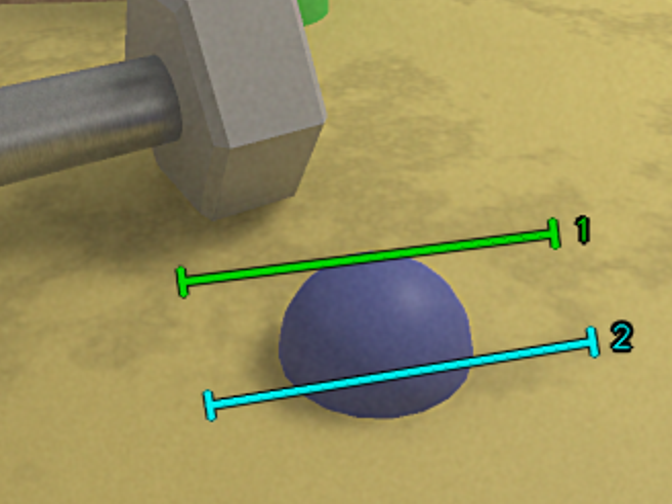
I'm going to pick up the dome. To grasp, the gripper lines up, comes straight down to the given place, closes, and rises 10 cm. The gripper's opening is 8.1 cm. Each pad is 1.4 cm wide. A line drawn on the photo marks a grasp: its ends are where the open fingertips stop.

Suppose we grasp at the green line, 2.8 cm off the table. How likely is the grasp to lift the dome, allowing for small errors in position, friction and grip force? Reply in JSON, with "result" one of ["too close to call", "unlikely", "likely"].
{"result": "unlikely"}
